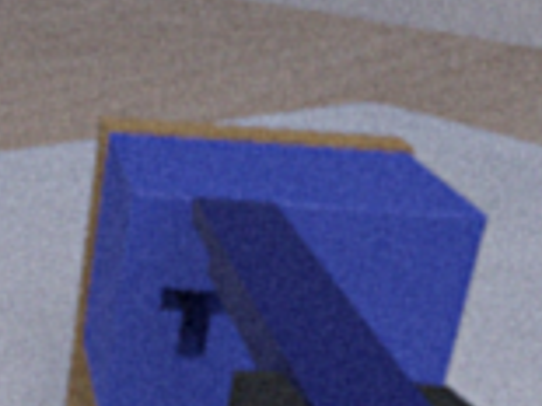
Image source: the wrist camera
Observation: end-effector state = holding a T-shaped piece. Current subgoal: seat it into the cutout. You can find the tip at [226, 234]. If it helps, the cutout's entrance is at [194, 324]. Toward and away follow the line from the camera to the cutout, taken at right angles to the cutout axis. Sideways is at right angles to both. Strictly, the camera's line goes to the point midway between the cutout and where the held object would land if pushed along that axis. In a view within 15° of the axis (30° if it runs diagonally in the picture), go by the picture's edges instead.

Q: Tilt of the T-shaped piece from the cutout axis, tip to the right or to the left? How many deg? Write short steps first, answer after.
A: Tip at [226, 234]
50 mm back along its center line: [320, 392]
If it were straight, that would be at [320, 392]
The difference has a component of 0.0 px to the right
At about 9.61 px/mm, that's 0.0 / 9.61 = 0.0 mm
Its rear end leans asin(0.0 / 50) = 0° that way
Answer: 0°
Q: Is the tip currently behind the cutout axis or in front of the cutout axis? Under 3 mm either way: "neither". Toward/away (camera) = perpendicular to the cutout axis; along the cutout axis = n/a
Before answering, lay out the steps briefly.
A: Tip at [226, 234], cutout at [194, 324]
Gap along the axis ≈ 9.8 mm
Pushed straight in, it lands at [214, 213]
Its miss has a component of 92.5 px toward the viewer
Scale that way ≈ 5.81 px/mm
Offset = 92.5 / 5.81 = 15.9 mm
Answer: in front
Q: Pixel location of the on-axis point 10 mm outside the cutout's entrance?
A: [206, 351]
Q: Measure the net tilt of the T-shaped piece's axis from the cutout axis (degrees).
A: 0°
